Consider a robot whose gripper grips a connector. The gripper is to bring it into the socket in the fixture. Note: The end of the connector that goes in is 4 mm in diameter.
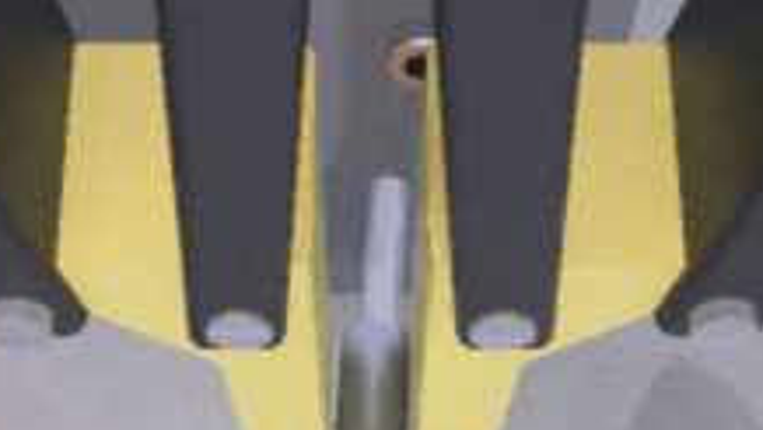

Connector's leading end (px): x=389, y=182
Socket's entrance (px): x=422, y=66
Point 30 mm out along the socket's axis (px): x=426, y=308
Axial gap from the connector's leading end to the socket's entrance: 15.2 mm
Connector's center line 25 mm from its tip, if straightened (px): x=390, y=396
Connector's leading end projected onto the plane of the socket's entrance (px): x=388, y=64
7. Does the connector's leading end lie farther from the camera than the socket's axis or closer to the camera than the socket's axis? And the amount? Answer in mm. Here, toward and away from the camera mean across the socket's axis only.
Closer, 0.6 mm
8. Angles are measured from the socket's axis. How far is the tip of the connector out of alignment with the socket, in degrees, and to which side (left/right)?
4 degrees, right
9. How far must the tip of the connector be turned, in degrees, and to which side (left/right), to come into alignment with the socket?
4 degrees, left
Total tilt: 5 deg
